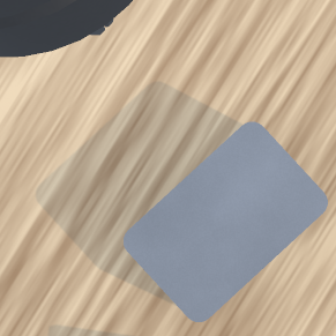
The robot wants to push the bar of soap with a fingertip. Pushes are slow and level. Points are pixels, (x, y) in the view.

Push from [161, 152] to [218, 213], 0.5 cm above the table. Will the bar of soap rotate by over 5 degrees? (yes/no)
no
